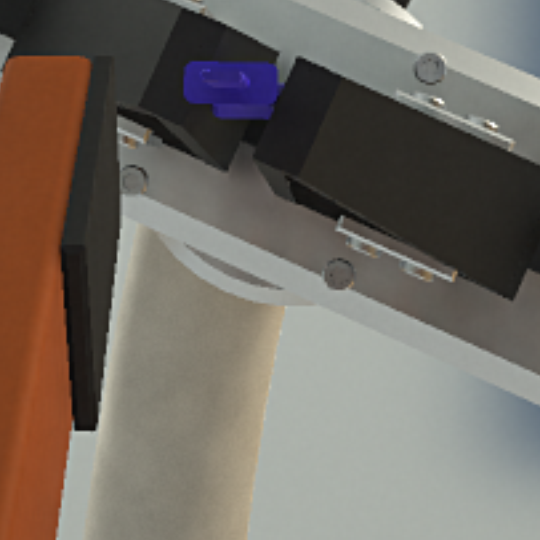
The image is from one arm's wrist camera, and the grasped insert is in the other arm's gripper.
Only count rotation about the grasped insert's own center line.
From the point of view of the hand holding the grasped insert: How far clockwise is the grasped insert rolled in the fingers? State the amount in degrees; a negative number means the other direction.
22
